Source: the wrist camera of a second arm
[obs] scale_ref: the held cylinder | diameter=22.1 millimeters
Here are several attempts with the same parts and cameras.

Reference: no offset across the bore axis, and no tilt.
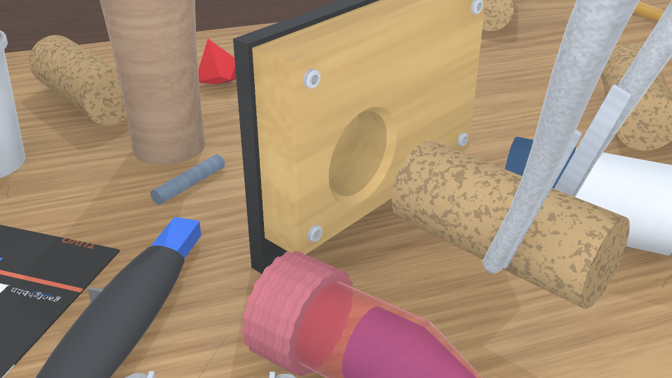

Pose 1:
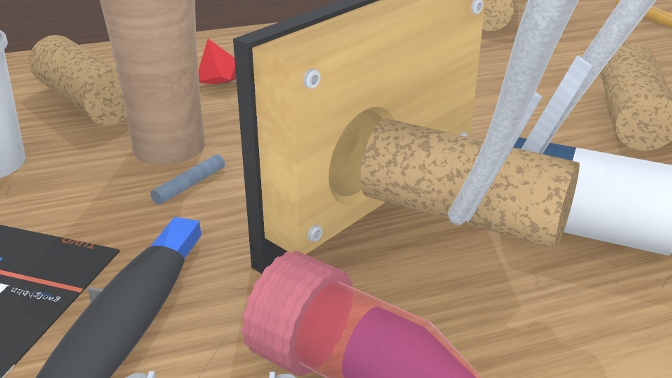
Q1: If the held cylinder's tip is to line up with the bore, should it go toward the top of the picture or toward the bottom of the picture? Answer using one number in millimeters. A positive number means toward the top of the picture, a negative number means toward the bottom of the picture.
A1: -1.2
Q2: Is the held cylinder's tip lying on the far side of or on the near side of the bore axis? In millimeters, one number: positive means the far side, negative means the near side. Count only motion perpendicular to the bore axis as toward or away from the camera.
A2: +1.9
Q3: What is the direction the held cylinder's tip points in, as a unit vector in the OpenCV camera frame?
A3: [-0.89, -0.24, 0.39]

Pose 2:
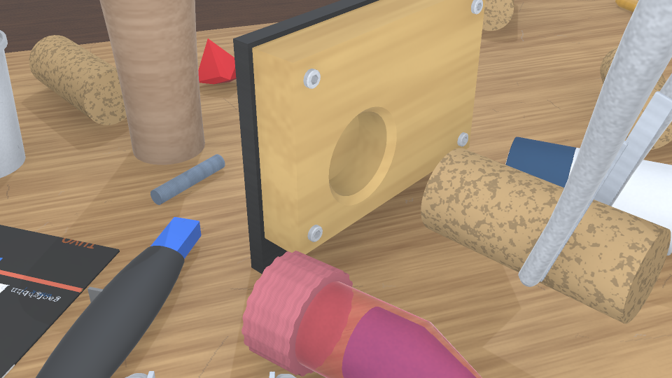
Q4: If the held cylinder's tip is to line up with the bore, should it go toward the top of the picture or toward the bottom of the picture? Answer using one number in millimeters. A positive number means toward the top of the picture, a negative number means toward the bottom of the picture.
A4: -1.0
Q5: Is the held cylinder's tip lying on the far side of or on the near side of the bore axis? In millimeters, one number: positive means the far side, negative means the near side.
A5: -0.5
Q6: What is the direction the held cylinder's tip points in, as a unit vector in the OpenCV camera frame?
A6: [-0.74, -0.36, 0.57]

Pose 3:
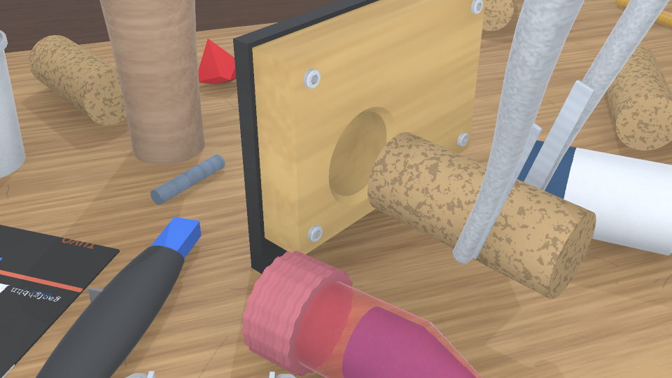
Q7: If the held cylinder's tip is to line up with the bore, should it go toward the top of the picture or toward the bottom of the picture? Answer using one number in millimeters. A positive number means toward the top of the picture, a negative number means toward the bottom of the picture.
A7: +0.3
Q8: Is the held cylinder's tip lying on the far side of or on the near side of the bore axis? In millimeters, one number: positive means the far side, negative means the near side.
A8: -0.4
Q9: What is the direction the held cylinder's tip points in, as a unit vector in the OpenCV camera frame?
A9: [-0.75, -0.39, 0.53]

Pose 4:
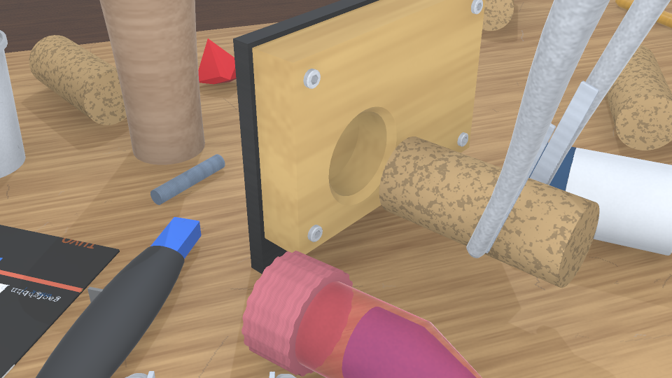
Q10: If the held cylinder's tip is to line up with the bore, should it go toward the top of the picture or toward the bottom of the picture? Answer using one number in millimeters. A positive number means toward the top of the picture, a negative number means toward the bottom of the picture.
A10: +0.1
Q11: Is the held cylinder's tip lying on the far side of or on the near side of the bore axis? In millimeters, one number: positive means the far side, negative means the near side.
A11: +8.3
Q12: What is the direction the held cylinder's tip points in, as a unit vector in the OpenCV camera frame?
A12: [-0.77, -0.34, 0.54]

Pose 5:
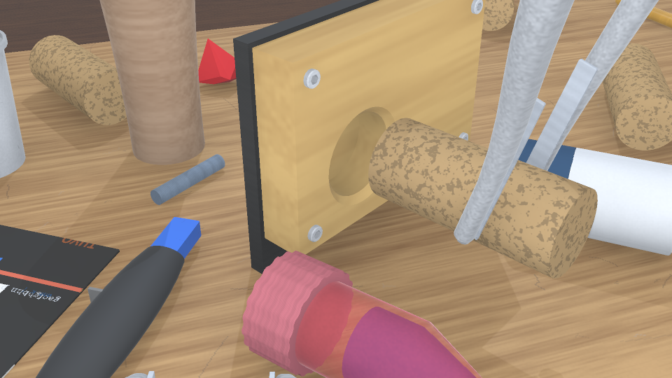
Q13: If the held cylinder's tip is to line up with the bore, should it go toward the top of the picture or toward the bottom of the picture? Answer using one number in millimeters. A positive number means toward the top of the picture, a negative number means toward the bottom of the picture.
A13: -3.2
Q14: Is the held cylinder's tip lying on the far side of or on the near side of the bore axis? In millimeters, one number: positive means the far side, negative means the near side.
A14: -0.7
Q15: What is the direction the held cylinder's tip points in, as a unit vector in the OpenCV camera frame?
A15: [-0.74, -0.36, 0.57]

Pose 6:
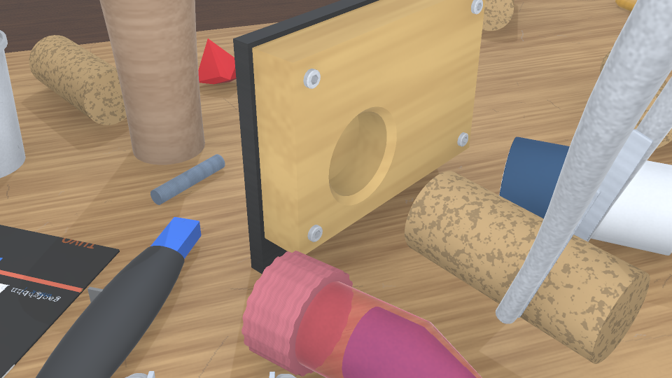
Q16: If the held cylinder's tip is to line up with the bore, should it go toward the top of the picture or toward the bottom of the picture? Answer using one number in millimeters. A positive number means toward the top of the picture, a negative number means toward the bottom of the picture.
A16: +5.4
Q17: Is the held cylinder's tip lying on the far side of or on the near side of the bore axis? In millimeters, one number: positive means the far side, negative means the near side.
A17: -1.3
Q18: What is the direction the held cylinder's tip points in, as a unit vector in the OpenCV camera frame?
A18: [-0.69, -0.42, 0.59]

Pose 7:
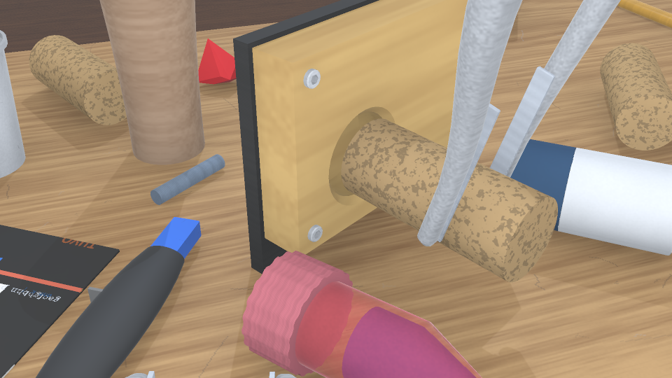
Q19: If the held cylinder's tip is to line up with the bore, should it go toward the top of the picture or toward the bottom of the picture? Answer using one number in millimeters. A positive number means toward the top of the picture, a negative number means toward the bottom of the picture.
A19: -0.7
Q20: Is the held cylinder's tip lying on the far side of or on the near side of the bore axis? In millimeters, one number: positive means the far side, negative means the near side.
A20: +0.1
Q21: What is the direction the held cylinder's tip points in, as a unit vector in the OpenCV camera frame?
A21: [-0.70, -0.40, 0.59]
